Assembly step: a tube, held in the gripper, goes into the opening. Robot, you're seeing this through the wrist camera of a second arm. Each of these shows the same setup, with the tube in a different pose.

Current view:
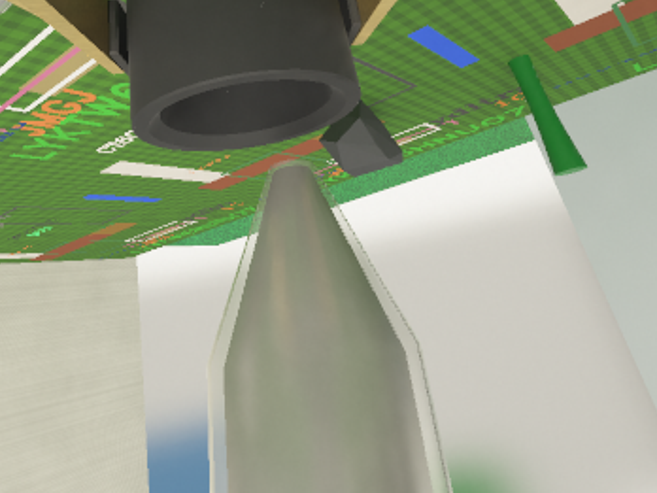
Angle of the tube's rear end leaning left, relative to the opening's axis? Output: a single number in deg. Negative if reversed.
4
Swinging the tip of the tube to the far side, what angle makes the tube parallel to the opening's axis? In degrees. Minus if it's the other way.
-6
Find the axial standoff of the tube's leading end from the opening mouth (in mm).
9.6 mm

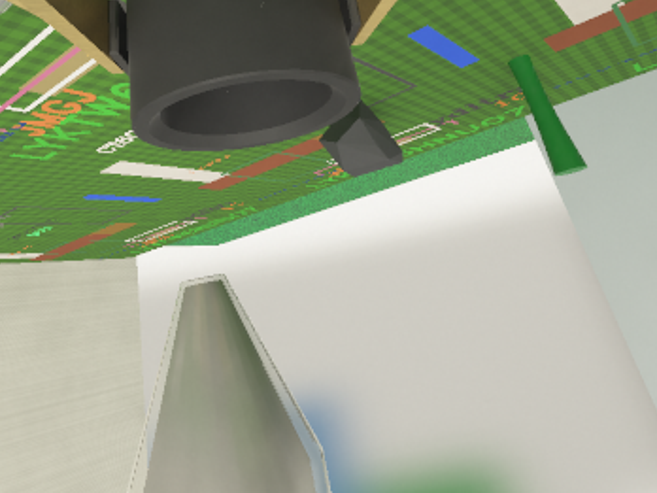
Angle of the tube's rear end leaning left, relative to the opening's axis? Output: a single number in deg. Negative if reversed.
-2
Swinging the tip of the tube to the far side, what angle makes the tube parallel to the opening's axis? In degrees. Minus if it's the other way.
1
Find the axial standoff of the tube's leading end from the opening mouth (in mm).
23.1 mm
